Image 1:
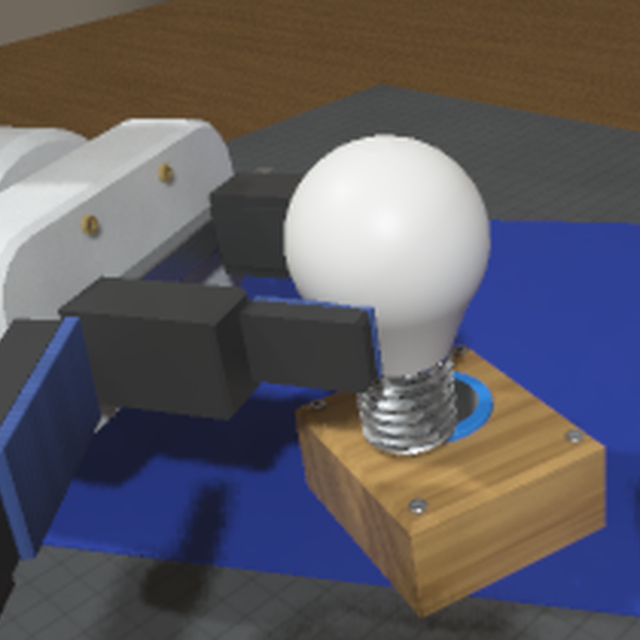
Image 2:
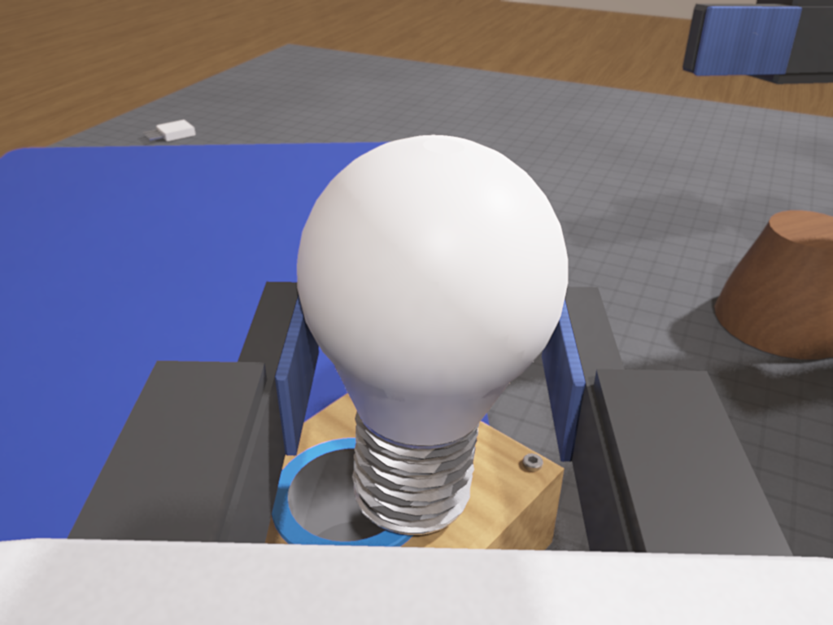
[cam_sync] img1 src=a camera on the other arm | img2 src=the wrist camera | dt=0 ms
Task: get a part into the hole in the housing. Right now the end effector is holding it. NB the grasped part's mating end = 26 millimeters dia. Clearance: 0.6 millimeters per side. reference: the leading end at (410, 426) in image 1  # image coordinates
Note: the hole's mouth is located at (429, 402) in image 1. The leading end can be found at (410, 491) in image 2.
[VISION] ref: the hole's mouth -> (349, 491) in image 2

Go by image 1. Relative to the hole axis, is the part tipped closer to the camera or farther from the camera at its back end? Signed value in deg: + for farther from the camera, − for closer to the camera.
-4
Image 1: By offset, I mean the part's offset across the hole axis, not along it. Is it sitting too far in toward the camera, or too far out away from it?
Too far in toward the camera
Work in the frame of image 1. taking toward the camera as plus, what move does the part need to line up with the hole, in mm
-12.2 mm
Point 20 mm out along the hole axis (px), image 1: (422, 339)
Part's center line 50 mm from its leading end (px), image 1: (390, 261)
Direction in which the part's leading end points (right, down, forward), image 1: [0.08, 0.81, 0.58]
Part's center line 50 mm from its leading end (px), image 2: (429, 299)
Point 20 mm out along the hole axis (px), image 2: (345, 424)
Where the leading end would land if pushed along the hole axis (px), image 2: (410, 495)
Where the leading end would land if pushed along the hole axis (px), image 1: (410, 429)
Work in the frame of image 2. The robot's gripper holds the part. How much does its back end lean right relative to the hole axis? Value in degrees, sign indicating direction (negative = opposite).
4
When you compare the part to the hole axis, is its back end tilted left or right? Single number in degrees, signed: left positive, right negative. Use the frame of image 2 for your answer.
-4
